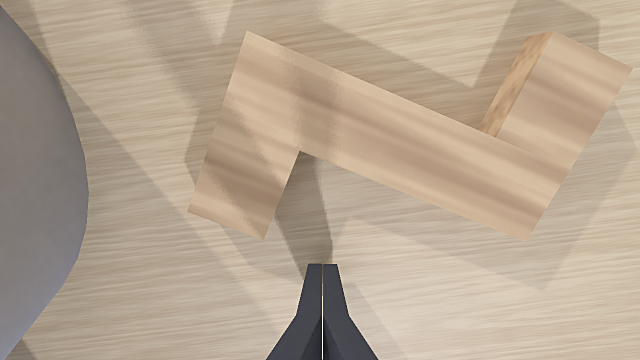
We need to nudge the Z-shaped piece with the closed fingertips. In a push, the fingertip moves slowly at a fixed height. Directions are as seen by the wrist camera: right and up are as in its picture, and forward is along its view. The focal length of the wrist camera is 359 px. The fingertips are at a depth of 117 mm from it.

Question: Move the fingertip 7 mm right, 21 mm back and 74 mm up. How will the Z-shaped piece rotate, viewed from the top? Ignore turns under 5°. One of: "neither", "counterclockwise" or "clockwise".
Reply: clockwise

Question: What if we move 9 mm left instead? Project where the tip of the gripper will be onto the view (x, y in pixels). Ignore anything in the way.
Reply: (294, 282)
